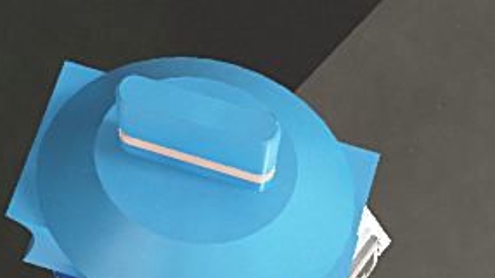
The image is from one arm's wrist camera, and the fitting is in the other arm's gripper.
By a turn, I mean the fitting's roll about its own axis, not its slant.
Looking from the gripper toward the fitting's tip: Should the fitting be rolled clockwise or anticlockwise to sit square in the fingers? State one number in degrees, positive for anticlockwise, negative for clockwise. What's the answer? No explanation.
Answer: 19
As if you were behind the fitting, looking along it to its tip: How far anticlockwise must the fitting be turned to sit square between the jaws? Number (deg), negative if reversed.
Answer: 19
